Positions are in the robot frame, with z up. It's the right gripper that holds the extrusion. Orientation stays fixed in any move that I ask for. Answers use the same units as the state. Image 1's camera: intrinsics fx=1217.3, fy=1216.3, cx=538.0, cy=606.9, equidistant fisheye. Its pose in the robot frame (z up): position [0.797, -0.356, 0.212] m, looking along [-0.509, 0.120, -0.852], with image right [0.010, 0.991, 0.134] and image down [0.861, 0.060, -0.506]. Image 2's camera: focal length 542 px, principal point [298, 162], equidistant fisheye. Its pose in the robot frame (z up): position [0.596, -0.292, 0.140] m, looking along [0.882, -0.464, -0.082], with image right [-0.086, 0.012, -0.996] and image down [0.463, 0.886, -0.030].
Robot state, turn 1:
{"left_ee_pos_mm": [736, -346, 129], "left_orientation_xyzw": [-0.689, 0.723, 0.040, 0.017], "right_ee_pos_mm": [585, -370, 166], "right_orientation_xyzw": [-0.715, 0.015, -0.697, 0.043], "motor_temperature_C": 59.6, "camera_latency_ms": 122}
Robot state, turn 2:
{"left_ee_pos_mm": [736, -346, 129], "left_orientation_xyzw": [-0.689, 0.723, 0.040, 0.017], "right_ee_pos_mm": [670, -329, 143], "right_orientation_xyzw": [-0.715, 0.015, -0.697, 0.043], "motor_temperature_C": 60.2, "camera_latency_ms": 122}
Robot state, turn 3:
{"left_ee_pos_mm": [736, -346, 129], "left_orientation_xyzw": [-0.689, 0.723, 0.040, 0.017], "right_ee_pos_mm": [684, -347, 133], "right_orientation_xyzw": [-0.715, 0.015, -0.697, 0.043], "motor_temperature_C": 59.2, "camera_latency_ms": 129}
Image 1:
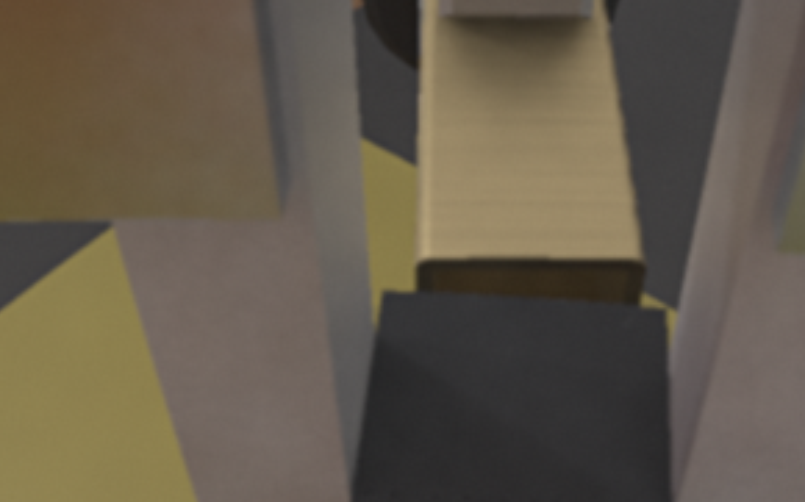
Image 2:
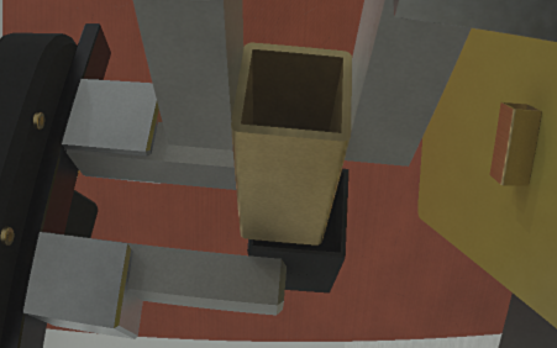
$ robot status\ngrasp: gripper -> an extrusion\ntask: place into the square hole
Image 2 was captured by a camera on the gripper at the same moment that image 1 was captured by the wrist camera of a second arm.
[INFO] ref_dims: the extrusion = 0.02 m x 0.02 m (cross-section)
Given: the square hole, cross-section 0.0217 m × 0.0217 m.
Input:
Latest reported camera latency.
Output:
129 ms
